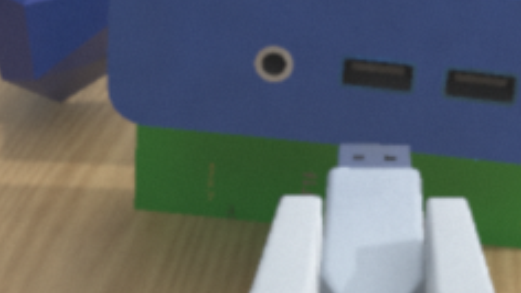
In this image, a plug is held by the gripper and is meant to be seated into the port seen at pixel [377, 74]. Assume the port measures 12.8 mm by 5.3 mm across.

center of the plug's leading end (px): (374, 156)
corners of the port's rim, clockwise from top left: (344, 57), (414, 65), (410, 91), (341, 84)
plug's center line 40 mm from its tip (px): (373, 272)
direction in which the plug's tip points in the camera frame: [0.02, -0.50, 0.87]
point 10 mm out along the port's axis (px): (377, 94)
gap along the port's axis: 17.6 mm
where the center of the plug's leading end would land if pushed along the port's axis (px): (374, 116)
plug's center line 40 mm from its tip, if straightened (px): (373, 272)

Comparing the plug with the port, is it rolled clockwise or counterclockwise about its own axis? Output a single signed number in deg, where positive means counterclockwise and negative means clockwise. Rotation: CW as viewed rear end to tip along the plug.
6

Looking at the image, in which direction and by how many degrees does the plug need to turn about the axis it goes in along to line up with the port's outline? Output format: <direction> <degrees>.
clockwise 6

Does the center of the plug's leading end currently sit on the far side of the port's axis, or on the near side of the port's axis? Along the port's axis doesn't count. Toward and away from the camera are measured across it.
far side

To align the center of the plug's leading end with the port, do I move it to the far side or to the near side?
near side
